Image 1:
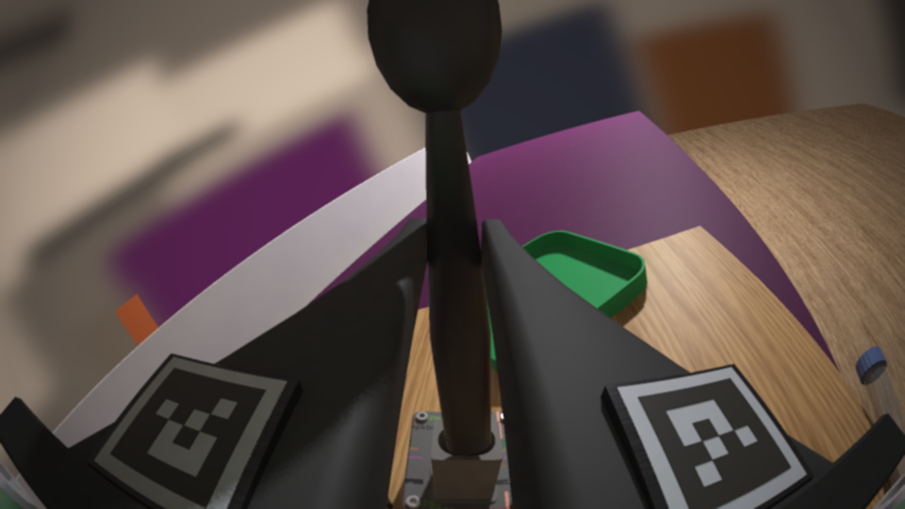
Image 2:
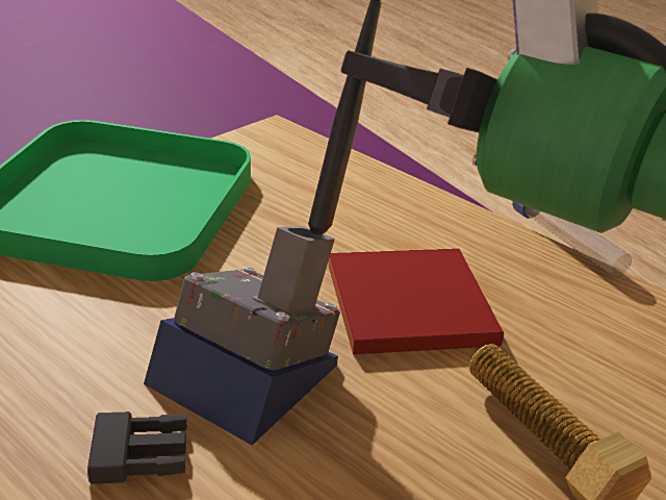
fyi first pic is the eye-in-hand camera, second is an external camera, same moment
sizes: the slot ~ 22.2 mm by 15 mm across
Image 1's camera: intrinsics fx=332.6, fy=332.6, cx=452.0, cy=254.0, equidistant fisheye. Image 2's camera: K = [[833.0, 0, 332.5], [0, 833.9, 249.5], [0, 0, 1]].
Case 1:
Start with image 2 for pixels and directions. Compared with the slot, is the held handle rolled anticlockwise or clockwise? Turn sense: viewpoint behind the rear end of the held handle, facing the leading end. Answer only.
anticlockwise

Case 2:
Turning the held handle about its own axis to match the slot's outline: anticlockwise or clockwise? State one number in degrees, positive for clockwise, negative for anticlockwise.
9.3

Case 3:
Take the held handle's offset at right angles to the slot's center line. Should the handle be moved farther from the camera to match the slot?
Yes

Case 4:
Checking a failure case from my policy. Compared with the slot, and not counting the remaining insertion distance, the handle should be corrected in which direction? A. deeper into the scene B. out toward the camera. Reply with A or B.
A

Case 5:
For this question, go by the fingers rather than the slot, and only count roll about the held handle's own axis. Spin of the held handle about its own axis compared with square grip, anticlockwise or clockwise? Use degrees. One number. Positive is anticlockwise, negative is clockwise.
9.3

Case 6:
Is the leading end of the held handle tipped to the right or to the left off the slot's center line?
right

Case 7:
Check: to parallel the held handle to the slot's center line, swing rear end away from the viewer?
yes

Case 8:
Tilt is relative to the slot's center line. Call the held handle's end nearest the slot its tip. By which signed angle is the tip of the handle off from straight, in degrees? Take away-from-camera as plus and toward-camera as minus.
+4.6°
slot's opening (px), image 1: [466, 439]
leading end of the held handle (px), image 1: [469, 448]
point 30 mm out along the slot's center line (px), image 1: [470, 388]
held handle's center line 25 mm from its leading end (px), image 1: [466, 406]
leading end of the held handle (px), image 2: [318, 232]
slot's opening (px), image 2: [306, 233]
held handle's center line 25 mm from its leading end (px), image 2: [330, 182]
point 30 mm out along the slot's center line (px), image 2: [323, 173]
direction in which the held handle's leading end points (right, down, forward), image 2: [-0.24, 0.93, 0.28]
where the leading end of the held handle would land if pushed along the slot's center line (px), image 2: [316, 236]
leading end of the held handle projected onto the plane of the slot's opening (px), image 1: [468, 451]
